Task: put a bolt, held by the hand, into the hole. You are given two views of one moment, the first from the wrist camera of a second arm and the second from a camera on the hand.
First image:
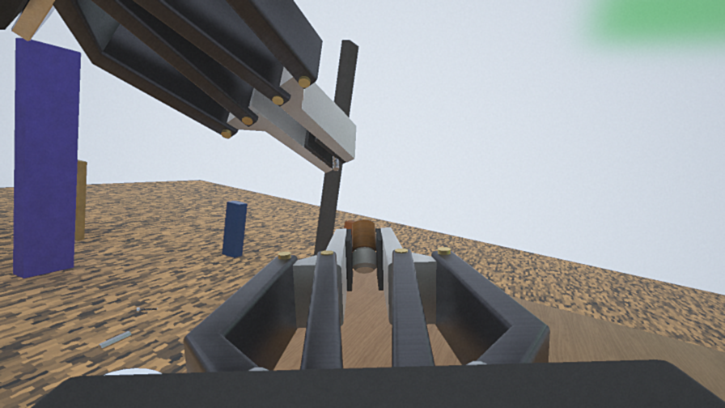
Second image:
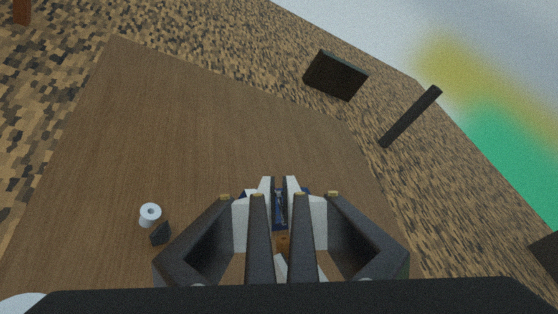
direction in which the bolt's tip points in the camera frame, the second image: [0.18, 0.97, 0.15]
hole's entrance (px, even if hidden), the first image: (363, 224)
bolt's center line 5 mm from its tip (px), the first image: (335, 161)
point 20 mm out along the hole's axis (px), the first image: (362, 190)
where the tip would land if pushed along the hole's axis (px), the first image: (335, 208)
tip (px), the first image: (336, 169)
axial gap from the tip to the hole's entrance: 21.9 mm
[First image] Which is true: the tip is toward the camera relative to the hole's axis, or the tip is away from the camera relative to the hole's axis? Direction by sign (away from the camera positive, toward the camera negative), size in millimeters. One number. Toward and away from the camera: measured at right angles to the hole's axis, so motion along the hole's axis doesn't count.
-16.9
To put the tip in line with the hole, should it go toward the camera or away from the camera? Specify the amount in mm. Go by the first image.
away, 16.9 mm
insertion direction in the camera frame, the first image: [0.02, 0.87, -0.50]
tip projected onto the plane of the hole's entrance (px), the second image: (285, 255)
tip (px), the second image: (284, 224)
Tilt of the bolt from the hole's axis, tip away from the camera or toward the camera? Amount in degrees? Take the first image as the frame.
Unclear from this view: probably between 16 degrees toward and 15 degrees away. I'd look again from closer, or from another side.
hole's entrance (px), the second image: (283, 238)
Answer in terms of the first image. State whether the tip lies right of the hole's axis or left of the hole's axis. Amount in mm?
left, 13.2 mm
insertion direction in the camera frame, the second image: [0.03, 0.97, 0.25]
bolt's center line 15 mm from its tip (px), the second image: (279, 201)
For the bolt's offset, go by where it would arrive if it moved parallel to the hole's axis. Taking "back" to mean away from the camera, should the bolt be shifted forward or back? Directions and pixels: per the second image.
back
